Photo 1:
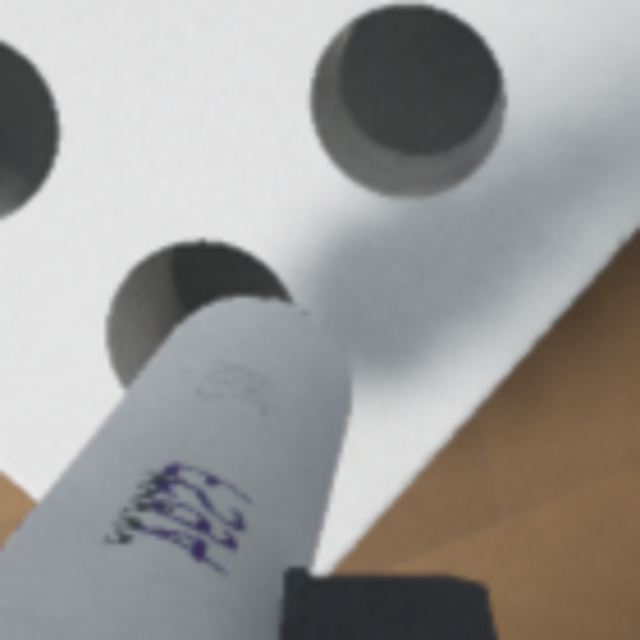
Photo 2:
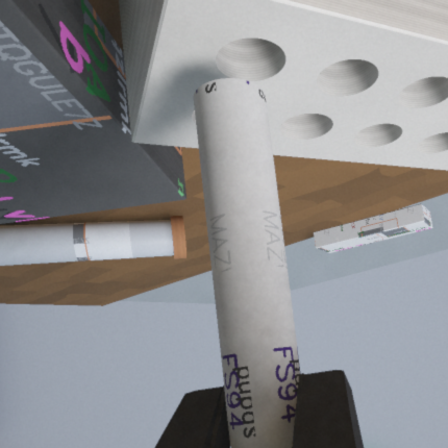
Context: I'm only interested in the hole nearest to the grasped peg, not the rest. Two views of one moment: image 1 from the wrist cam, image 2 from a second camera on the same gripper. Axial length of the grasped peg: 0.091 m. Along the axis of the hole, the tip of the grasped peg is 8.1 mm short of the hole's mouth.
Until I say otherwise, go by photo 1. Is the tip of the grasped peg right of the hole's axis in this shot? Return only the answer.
Yes
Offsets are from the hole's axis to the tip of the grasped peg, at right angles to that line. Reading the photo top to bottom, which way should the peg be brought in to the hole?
Toward the top
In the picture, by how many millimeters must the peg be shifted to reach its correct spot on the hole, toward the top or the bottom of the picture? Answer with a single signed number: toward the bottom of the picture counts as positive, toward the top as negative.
-2.6 mm
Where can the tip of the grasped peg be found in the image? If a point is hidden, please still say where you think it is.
(251, 396)
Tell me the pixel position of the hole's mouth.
(202, 335)
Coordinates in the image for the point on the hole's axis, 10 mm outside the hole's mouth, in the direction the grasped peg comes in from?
(183, 362)
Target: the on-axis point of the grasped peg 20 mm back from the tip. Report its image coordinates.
(217, 466)
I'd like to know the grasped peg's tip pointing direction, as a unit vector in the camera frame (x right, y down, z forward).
[0.00, -0.11, 0.99]
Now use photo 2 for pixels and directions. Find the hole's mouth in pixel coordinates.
(251, 61)
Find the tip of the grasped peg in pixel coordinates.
(230, 98)
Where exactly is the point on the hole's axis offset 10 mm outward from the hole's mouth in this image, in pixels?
(257, 109)
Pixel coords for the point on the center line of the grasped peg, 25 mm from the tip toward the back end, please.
(245, 227)
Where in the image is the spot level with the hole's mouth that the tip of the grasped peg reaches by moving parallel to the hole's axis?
(225, 59)
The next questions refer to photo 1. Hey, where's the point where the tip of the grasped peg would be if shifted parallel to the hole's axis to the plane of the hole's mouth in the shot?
(263, 373)
